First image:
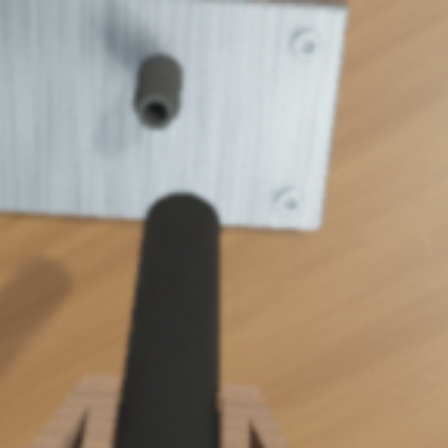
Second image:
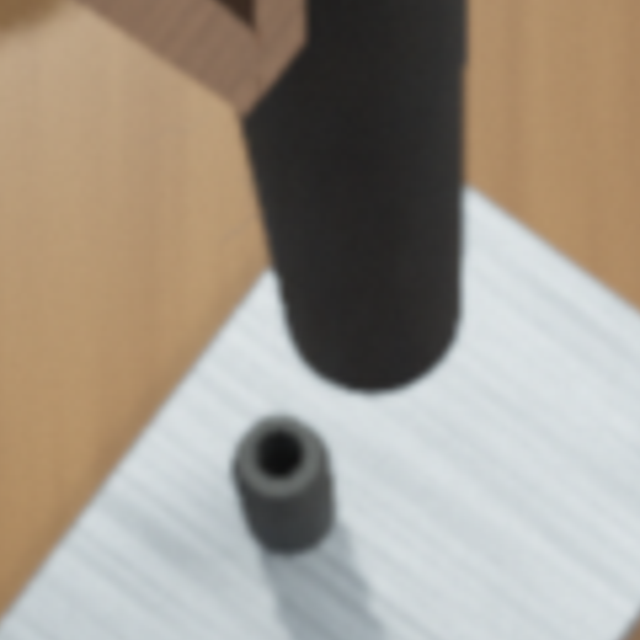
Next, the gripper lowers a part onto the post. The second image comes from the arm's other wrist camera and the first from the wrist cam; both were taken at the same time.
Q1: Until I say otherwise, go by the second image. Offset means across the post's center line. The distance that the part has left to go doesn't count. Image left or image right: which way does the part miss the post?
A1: Image right
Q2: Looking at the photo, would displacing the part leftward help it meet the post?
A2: Yes
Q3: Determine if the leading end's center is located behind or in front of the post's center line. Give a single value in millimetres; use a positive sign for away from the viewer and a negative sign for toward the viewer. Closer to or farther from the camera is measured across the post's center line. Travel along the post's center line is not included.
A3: 0.3
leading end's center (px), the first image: (182, 225)
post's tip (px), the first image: (155, 113)
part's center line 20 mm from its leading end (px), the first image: (176, 310)
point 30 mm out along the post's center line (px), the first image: (141, 219)
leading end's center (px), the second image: (373, 308)
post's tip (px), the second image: (278, 454)
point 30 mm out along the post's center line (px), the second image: (243, 282)
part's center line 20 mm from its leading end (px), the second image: (355, 133)
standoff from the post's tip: 23.1 mm
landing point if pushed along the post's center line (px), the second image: (377, 436)
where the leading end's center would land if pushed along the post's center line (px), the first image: (188, 144)
